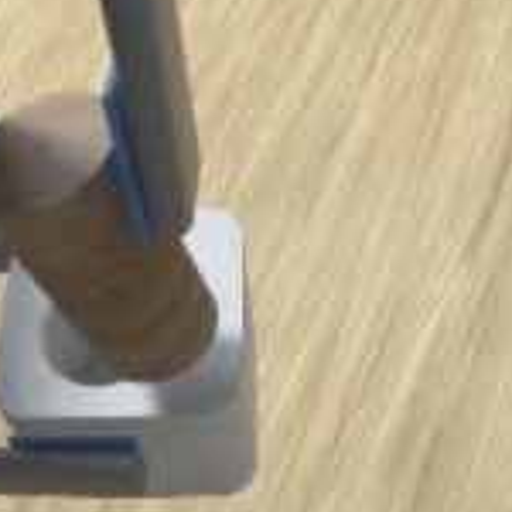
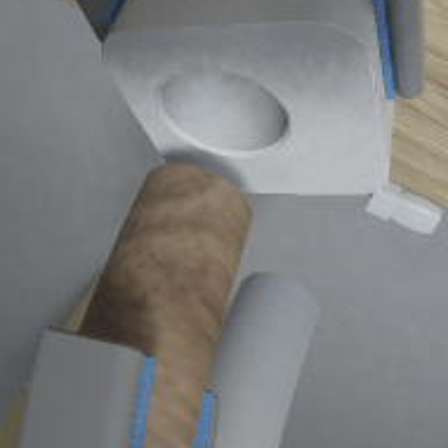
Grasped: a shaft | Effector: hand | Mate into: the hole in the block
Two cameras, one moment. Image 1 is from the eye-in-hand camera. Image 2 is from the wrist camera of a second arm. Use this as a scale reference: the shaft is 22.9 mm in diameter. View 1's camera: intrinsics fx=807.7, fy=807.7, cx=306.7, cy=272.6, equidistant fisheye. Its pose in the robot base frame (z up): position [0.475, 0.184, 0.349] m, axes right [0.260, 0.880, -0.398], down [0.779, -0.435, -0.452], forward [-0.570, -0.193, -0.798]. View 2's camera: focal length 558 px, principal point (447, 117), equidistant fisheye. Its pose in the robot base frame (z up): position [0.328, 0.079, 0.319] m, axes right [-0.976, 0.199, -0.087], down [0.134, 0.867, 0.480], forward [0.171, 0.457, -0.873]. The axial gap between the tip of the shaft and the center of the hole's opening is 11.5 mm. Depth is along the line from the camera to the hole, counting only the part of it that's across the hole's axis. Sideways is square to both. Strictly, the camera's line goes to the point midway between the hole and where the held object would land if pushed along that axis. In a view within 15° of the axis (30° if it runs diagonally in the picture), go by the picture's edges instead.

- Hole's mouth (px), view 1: (103, 328)
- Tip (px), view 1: (156, 326)
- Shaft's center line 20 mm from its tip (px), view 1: (111, 261)
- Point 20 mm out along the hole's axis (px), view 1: (78, 267)
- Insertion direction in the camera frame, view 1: [0.01, 0.59, 0.81]
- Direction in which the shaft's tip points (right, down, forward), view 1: [0.20, 0.56, 0.80]
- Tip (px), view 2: (196, 205)
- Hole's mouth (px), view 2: (222, 117)
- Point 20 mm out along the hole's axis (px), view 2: (195, 212)
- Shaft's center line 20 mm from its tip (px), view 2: (164, 291)
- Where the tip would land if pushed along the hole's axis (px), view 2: (209, 156)
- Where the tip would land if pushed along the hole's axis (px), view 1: (166, 359)
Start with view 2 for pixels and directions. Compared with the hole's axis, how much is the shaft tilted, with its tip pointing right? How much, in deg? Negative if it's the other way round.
6
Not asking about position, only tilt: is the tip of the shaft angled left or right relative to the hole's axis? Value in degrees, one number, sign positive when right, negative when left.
6
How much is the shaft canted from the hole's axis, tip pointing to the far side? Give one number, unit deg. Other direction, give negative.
10
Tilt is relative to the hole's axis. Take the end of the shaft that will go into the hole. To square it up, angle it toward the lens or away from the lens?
Toward the lens
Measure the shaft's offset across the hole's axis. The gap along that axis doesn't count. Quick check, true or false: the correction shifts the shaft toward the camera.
True
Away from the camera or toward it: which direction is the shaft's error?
Away from the camera.
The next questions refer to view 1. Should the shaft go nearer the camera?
No
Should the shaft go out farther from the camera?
Yes
